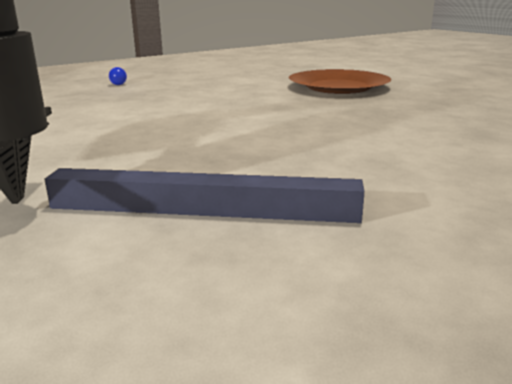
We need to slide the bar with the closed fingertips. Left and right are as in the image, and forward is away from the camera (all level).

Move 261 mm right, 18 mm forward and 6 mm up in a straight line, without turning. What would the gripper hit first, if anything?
The bar
